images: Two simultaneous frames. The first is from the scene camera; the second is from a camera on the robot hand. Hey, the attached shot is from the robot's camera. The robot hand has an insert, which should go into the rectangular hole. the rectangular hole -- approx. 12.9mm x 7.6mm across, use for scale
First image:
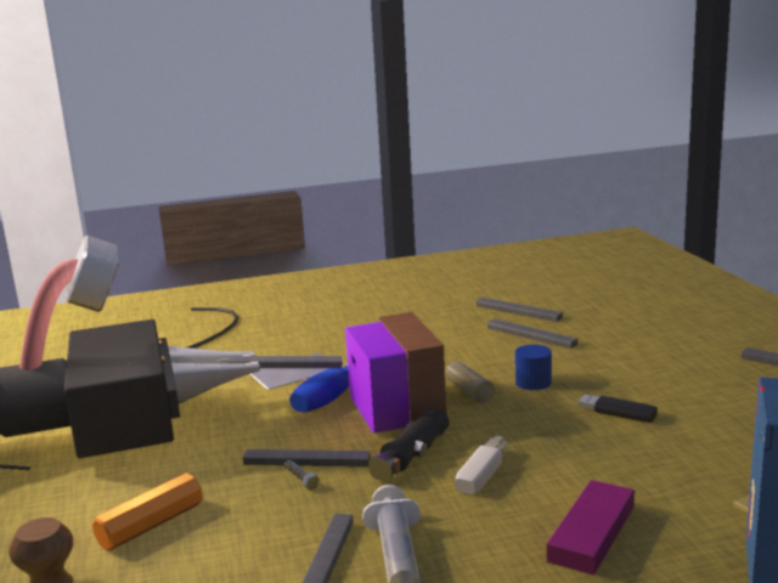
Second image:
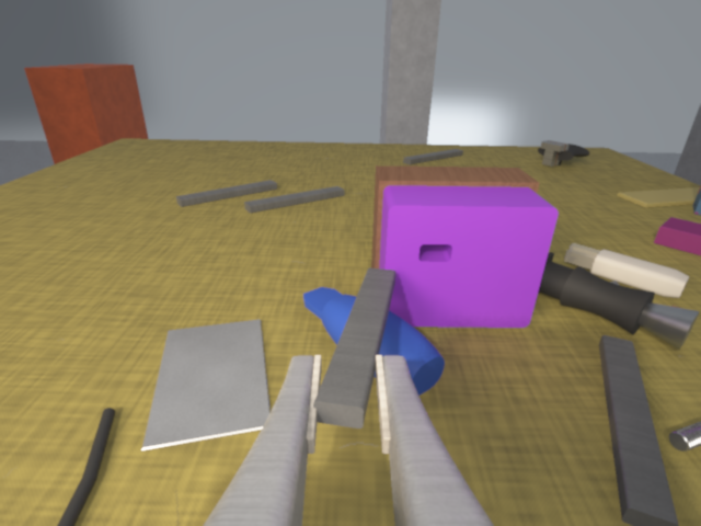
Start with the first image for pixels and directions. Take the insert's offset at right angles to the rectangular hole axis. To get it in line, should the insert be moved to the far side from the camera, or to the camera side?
To the camera side, 23 mm.
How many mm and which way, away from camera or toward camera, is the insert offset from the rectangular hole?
23 mm away from the camera.
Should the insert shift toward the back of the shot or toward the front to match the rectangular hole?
Toward the front
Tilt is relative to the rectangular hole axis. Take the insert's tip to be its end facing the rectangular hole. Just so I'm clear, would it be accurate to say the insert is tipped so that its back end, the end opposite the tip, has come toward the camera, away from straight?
No
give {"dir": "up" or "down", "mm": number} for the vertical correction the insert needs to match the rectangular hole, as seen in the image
{"dir": "down", "mm": 1}
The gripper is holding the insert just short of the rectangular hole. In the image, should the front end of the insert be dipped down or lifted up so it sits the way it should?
up
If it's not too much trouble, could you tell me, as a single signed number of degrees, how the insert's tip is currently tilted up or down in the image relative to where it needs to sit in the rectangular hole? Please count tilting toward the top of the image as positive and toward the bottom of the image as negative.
-10°
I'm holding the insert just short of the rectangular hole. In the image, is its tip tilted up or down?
Down
